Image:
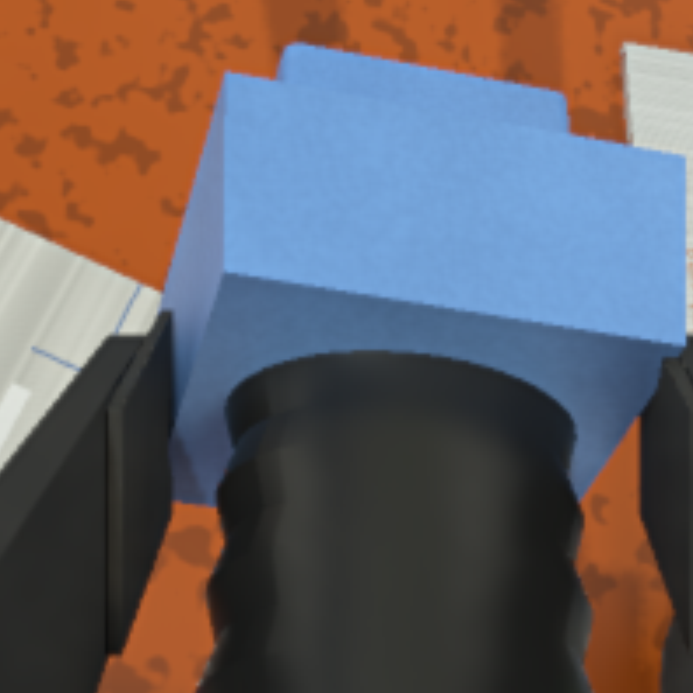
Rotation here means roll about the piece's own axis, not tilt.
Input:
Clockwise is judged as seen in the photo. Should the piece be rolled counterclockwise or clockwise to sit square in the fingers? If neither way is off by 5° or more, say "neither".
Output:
Counterclockwise
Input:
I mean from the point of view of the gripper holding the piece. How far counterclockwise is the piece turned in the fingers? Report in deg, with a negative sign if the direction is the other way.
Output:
-15
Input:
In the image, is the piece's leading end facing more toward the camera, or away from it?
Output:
Away
